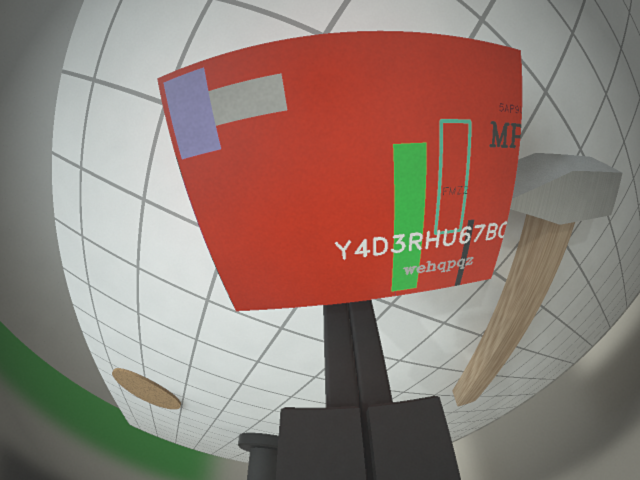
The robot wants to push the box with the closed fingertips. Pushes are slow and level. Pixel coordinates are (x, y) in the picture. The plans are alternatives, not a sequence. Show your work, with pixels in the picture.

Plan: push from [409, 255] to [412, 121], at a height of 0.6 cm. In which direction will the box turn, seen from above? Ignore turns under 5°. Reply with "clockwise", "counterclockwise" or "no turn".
Center of mass: [351, 158]
Looking along the push, its line passes 2.7 cm right of the center of mass.
Pushing on the right turns it counterclockwise.
Answer: counterclockwise

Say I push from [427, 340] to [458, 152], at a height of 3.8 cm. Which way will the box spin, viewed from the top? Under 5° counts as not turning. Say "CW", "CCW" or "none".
Center of mass: [351, 158]
Looking along the push, its line passes 2.9 cm right of the center of mass.
Pushing on the right turns it counterclockwise.
Answer: CCW

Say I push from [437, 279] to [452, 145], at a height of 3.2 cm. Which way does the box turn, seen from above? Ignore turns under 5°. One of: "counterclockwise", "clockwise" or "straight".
Center of mass: [351, 158]
Looking along the push, its line passes 3.0 cm right of the center of mass.
Pushing on the right turns it counterclockwise.
Answer: counterclockwise
